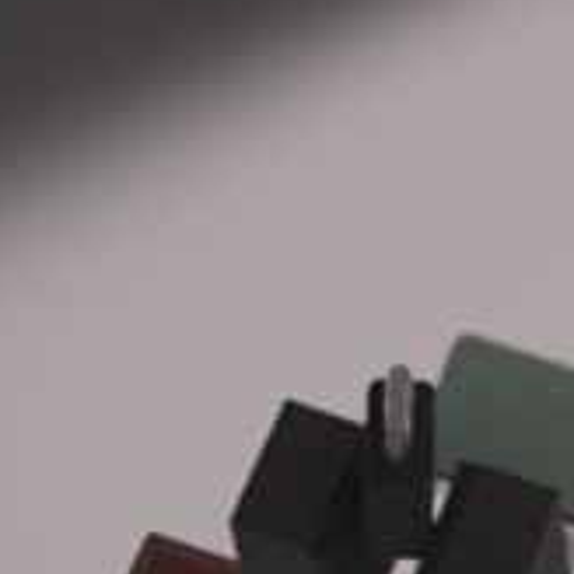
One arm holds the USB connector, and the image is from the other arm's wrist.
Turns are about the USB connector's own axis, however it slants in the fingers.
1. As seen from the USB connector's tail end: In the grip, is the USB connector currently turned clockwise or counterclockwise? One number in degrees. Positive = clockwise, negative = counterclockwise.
+19

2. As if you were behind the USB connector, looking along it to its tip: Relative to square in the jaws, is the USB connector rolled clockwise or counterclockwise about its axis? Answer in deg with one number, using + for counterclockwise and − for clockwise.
-19

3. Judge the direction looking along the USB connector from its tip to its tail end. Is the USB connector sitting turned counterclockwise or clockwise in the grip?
Counterclockwise

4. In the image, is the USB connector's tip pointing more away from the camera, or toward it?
Toward
